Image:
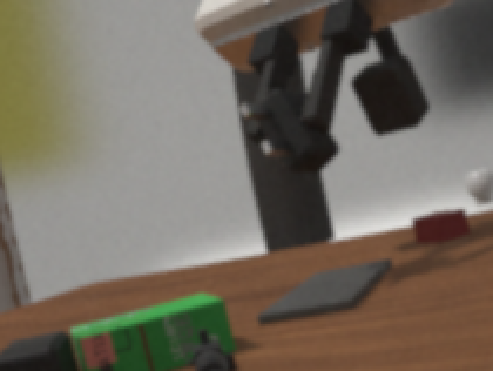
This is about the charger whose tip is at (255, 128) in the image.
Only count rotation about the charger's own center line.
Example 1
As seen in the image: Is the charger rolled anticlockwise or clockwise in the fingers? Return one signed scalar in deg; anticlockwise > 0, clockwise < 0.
27
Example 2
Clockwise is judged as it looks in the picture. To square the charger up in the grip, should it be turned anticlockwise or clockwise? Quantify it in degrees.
Clockwise, 27 degrees
